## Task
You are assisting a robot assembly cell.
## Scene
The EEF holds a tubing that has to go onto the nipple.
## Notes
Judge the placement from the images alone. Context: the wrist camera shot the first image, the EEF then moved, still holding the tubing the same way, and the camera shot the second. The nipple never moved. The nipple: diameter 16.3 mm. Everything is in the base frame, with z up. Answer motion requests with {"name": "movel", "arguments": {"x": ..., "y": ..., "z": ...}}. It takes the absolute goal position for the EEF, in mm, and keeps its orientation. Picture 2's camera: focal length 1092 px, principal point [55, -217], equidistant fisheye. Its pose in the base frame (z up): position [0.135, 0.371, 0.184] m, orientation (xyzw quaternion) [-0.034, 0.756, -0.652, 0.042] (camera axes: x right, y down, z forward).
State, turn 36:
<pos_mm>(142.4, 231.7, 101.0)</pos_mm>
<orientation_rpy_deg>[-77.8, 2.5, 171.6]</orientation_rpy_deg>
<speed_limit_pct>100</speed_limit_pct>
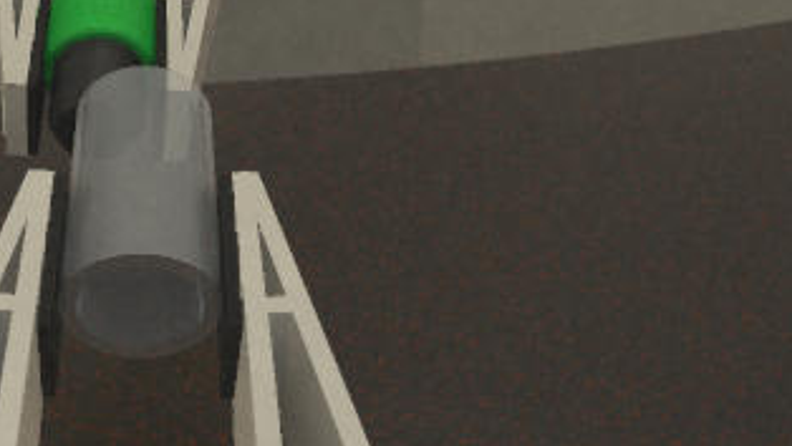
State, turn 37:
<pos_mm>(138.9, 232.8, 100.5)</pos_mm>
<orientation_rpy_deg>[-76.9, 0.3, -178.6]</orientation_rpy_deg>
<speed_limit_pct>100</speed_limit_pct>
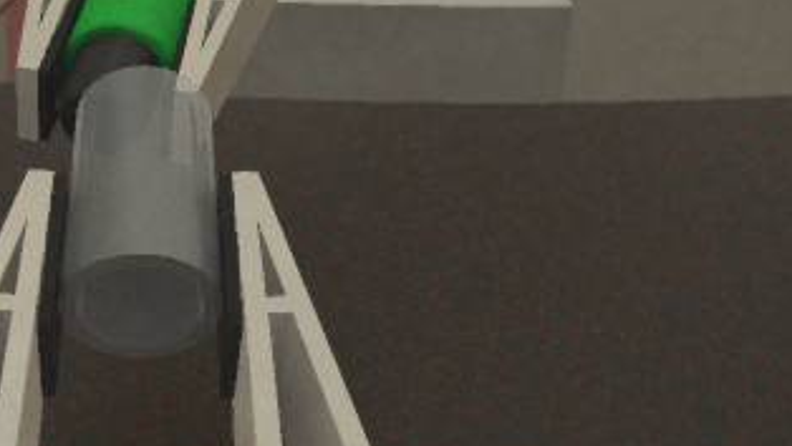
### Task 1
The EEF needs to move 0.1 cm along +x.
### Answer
{"name": "movel", "arguments": {"x": 139.9, "y": 232.8, "z": 100.5}}
